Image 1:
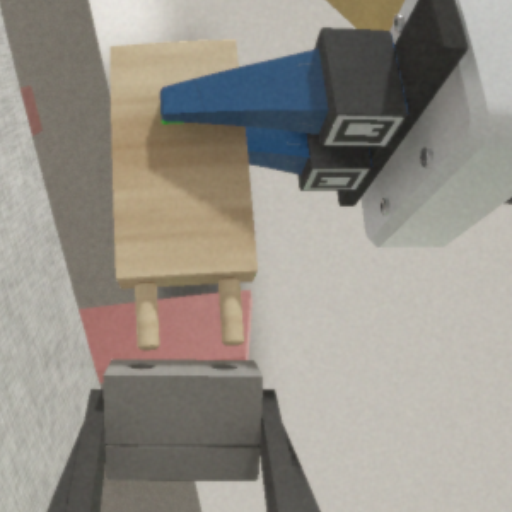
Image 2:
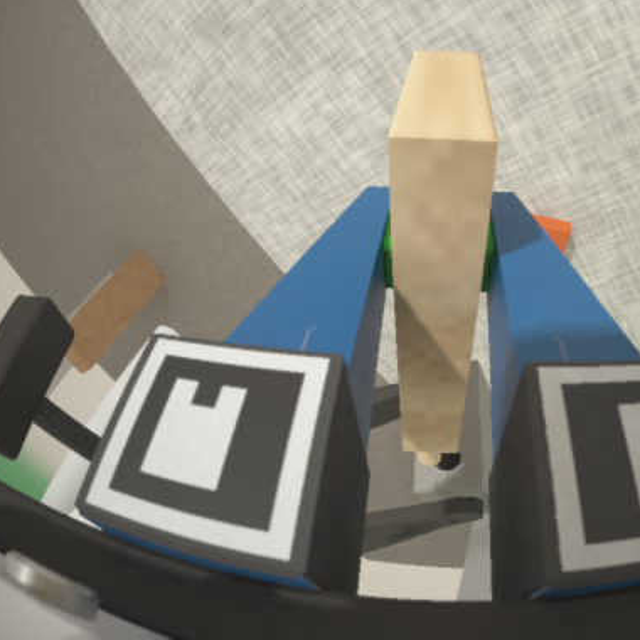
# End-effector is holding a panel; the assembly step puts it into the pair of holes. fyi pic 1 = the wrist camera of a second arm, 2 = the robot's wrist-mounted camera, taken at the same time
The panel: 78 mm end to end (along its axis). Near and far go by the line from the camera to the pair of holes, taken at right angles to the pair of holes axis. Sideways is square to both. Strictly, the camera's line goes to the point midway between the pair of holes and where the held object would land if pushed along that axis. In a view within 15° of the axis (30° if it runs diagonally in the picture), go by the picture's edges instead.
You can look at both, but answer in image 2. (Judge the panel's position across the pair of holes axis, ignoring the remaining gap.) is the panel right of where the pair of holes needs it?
no
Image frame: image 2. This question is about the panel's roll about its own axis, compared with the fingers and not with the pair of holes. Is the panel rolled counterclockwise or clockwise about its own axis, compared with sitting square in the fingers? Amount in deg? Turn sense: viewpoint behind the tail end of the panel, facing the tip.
0°
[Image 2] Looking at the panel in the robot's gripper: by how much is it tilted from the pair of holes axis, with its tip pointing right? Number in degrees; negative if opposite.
-17
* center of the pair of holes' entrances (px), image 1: [183, 366]
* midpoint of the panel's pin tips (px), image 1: [190, 346]
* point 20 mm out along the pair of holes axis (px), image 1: [183, 280]
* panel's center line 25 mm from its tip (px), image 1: [184, 241]
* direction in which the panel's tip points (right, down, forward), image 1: [0.05, 1.00, -0.06]
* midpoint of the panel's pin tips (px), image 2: [431, 421]
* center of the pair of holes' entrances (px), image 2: [447, 422]
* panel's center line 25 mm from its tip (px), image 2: [433, 357]
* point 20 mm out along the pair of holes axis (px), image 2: [422, 382]
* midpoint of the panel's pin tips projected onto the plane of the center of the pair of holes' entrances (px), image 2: [437, 429]
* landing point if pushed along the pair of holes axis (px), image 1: [190, 368]
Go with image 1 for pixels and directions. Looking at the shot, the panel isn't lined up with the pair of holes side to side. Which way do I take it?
Left
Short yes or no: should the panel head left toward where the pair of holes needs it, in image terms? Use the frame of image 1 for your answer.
Yes
